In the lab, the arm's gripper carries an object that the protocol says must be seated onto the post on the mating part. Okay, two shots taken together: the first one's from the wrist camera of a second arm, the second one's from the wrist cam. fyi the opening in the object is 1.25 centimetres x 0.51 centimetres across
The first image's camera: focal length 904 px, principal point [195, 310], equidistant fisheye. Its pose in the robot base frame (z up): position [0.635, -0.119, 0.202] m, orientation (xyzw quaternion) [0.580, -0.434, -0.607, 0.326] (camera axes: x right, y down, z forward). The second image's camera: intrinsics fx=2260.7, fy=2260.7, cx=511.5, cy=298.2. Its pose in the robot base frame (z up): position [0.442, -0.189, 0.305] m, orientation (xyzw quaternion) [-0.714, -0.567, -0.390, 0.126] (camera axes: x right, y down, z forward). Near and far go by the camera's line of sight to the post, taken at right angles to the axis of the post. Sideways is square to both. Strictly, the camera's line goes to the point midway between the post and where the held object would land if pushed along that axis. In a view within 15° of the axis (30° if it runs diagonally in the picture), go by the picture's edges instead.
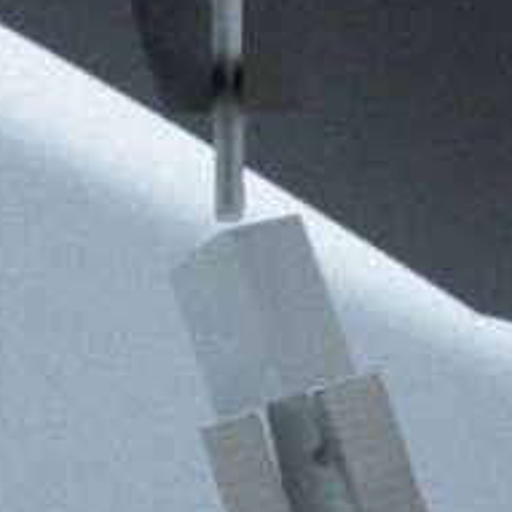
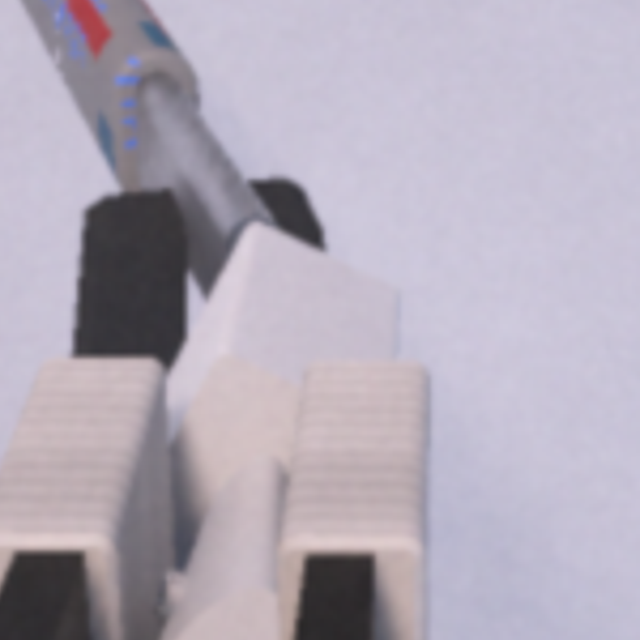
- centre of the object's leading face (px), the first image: [231, 243]
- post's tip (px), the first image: [229, 214]
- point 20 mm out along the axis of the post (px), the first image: [231, 355]
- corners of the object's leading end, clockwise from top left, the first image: [166, 273], [223, 228], [303, 211], [238, 256]
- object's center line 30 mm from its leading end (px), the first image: [302, 453]
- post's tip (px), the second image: [255, 289]
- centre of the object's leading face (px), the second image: [269, 364]
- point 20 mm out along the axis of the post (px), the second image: [324, 402]
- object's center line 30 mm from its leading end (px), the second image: [230, 576]
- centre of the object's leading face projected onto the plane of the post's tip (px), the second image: [254, 337]
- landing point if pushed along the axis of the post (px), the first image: [231, 208]

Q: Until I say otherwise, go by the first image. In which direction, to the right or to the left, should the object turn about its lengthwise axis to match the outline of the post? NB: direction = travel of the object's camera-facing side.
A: left

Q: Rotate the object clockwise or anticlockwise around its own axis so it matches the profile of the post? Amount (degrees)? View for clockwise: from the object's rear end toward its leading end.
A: anticlockwise, 27.0 deg

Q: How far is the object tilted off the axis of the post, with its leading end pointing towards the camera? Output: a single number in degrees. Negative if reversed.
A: -0.4

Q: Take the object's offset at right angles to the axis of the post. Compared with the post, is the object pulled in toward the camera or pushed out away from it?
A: Pulled in

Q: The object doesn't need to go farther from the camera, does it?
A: Yes, it does.

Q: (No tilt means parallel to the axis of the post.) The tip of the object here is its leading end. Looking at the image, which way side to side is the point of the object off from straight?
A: Left

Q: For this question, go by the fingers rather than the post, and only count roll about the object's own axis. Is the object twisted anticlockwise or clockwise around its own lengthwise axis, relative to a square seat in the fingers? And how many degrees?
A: clockwise, 27.0 deg

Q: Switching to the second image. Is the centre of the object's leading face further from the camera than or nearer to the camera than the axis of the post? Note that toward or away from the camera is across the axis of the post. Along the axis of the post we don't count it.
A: further

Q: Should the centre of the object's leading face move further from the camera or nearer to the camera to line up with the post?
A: nearer
